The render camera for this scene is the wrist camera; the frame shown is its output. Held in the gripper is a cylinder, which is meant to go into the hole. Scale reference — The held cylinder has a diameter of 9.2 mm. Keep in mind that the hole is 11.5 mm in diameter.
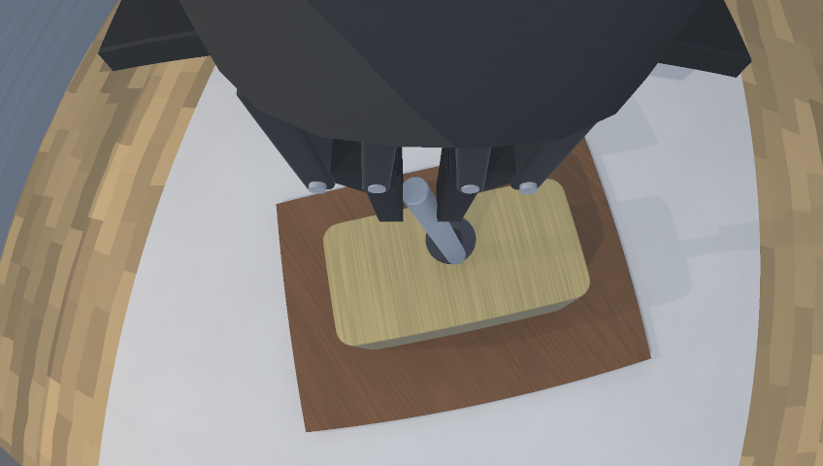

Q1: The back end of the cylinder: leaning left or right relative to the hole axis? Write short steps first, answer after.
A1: Tip at (456,255)
50 mm back along its center line: (434,221)
If it were straight, that would be at (453,221)
The difference has a component of 19.3 px left
At about 2.75 px/mm, that's 19.3 / 2.75 = 7.0 mm
Its back end leans asin(7.0 / 50) = 8° that way, so its tip points right
=> Left
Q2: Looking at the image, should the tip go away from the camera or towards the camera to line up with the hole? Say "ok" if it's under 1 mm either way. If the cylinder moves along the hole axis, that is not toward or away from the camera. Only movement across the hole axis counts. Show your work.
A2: Tip at (456,255), hole at (450,238)
Gap along the axis ≈ 0.7 mm
Pushed straight in, it lands at (456,255)
Its miss has a component of 17.5 px towards the camera
Scale that way ≈ 2.04 px/mm
Offset = 17.5 / 2.04 = 8.6 mm
=> Away
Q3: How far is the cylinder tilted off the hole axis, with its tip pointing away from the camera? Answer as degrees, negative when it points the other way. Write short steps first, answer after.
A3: Tip at (456,255)
50 mm back along its center line: (434,221)
If it were straight, that would be at (453,221)
The difference has a component of 2.2 px away from the camera
At about 2.62 px/mm, that's 2.2 / 2.62 = 0.8 mm
Its back end leans asin(0.8 / 50) = 1° that way, so its tip points towards the camera
=> -1
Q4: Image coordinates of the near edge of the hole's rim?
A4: (451,250)
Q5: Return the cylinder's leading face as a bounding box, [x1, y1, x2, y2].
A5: [447, 246, 464, 263]
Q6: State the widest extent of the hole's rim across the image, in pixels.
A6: 24 px
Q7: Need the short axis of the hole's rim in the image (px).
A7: 23 px
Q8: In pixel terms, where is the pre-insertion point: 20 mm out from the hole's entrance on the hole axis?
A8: (449,225)
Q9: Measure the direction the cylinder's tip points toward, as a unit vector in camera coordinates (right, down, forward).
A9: [0.26, 0.29, 0.92]
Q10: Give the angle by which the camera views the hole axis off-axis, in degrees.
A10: 16°
